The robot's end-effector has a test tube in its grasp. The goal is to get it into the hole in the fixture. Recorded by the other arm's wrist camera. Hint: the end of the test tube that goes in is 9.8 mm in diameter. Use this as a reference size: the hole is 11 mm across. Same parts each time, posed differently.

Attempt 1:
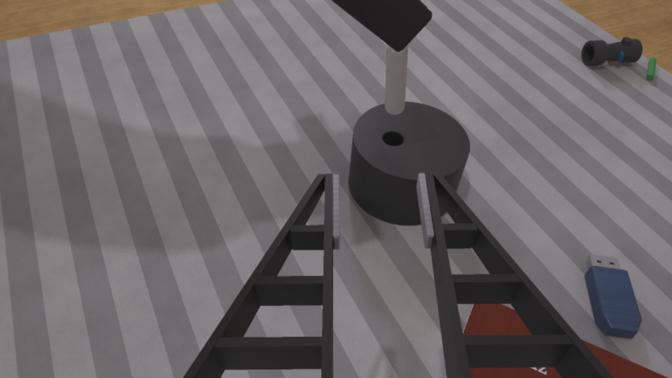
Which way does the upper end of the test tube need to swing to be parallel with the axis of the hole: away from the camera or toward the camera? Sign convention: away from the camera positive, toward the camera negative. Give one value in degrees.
2.4

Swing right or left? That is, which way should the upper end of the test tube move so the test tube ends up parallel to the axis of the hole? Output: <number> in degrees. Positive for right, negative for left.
5.7

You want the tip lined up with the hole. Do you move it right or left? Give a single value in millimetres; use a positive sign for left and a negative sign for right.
-1.8

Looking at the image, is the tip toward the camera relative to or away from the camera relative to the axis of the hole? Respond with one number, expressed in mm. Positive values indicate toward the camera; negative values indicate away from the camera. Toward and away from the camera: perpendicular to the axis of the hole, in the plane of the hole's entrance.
-0.4

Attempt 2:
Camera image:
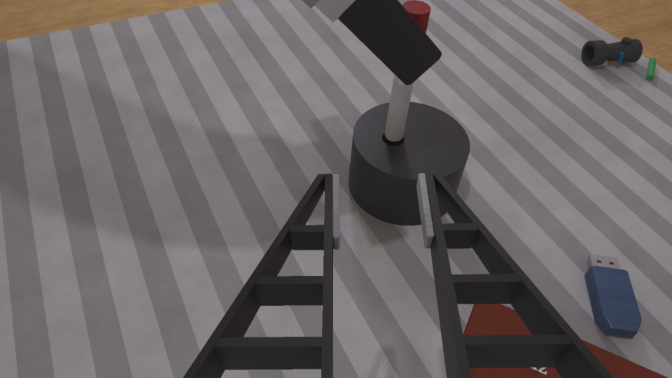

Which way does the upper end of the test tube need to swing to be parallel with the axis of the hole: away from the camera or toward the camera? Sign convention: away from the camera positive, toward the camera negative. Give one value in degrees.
0.0

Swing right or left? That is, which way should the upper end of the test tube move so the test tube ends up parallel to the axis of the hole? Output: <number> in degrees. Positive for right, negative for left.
0.0

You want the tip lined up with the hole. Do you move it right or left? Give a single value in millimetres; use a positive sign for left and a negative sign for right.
0.0

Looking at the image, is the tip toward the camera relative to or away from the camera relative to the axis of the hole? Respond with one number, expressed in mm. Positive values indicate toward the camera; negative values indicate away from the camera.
-1.9

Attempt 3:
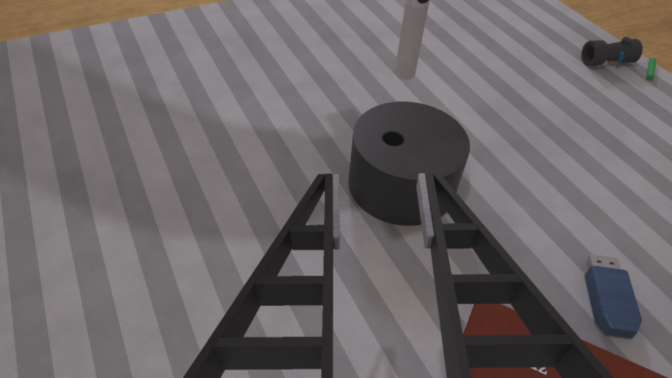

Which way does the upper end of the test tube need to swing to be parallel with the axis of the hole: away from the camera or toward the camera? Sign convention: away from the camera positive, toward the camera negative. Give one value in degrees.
0.0

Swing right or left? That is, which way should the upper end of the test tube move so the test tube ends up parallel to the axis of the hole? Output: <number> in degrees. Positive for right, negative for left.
0.0

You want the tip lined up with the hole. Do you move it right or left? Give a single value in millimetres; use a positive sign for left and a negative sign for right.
0.0

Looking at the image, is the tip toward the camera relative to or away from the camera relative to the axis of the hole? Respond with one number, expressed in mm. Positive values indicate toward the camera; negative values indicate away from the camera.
0.0

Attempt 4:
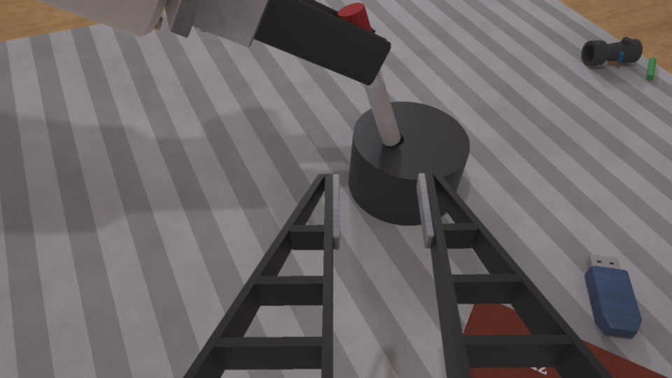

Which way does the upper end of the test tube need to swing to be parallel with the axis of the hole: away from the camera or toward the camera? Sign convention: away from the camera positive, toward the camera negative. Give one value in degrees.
-2.2

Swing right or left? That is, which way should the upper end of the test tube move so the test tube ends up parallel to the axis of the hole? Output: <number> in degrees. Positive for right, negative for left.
21.9

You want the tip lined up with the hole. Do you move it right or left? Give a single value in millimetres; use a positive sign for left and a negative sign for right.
-0.5

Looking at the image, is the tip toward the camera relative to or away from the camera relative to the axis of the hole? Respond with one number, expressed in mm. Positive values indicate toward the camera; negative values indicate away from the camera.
3.9

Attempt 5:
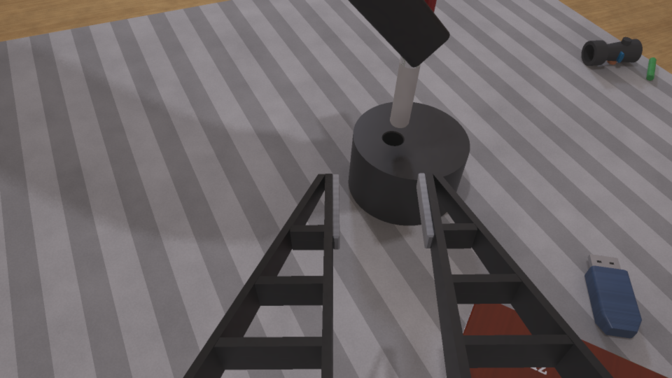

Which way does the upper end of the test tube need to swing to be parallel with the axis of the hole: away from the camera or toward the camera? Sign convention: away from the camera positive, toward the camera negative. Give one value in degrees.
0.0

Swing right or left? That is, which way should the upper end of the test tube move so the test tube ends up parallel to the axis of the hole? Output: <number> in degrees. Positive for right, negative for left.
0.0

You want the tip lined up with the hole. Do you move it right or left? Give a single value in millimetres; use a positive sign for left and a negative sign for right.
1.6

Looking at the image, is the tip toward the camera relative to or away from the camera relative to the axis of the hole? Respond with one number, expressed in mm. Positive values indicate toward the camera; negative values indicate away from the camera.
-0.9

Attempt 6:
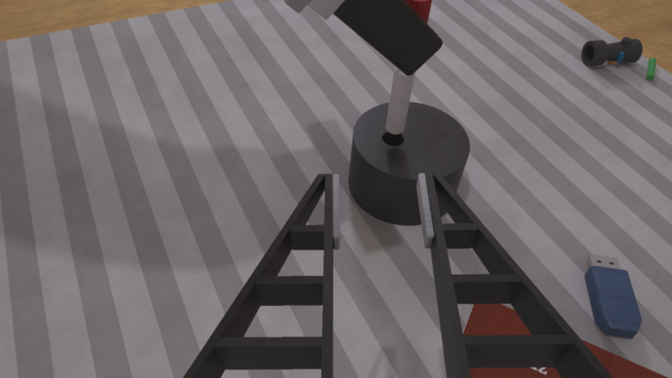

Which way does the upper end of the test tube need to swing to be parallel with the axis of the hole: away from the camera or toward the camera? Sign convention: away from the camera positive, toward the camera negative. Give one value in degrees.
0.1

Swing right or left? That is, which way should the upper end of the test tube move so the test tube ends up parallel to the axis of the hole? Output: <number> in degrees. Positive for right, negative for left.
0.1

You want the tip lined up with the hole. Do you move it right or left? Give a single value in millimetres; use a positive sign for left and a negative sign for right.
-0.1

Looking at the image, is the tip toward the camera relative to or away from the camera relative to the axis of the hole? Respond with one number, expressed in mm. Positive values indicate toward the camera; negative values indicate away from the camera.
0.1

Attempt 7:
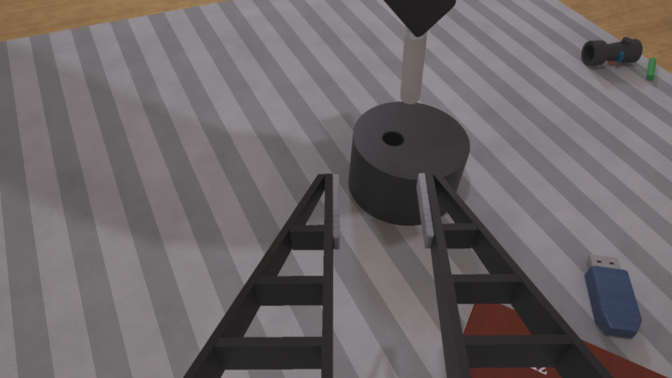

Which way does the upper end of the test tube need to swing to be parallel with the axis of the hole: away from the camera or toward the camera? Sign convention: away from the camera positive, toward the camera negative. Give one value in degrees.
2.9

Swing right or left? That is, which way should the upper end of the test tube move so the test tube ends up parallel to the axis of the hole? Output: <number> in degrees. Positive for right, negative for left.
4.7

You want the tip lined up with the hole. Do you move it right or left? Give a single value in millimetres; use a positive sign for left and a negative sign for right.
4.6

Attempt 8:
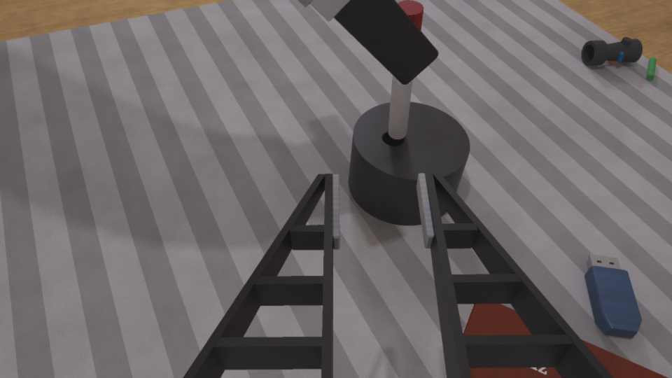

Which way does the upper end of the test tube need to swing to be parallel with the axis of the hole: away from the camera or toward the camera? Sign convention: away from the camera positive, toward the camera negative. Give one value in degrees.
2.7

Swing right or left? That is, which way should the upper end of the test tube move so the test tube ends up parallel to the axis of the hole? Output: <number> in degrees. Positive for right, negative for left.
3.6

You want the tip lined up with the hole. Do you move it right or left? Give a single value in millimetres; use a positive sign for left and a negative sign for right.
1.6

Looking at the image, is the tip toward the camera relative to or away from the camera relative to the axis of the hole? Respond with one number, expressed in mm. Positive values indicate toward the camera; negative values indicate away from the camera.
-3.7
